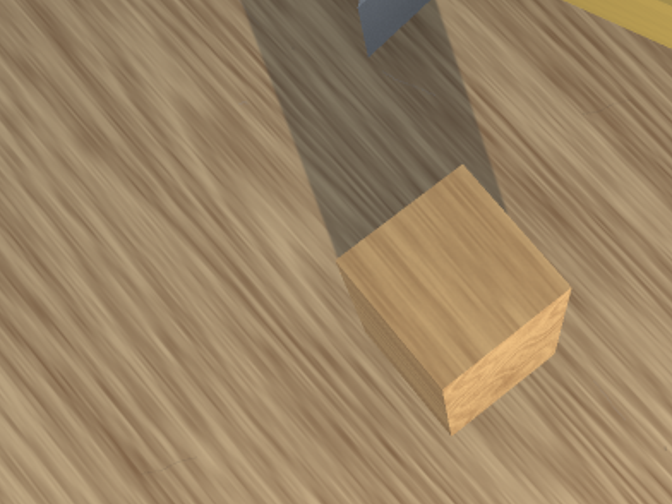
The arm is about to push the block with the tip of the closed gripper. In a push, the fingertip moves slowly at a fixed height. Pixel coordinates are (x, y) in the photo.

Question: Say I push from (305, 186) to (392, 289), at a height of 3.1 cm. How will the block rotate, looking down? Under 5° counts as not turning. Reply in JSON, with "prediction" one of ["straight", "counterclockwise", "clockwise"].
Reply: {"prediction": "counterclockwise"}
